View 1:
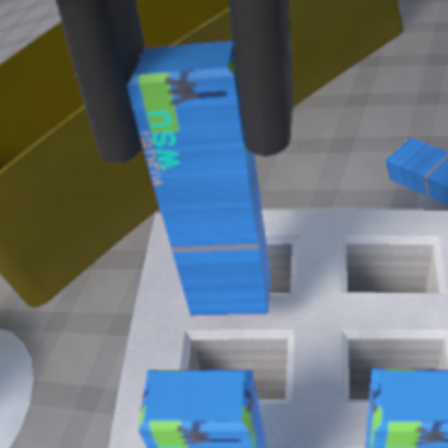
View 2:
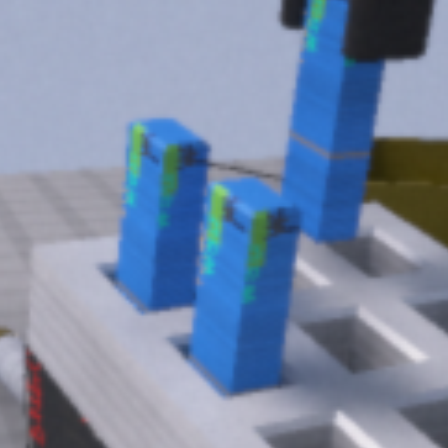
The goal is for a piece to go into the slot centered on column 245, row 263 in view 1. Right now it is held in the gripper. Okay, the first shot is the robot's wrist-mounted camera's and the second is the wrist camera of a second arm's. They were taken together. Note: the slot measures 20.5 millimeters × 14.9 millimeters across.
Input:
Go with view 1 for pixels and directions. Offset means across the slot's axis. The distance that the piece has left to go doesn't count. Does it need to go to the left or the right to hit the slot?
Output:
right
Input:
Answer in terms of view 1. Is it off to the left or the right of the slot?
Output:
left
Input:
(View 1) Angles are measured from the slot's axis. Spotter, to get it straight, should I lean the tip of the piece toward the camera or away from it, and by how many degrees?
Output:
Away from the camera, 2°
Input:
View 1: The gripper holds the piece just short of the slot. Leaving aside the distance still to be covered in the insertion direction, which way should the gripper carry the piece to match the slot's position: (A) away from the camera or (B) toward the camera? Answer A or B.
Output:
A
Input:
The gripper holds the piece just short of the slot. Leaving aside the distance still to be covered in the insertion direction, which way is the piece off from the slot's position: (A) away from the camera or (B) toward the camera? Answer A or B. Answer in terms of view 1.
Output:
B
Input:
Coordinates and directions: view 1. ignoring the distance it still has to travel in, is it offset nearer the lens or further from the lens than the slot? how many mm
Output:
nearer the lens, 15.2 mm
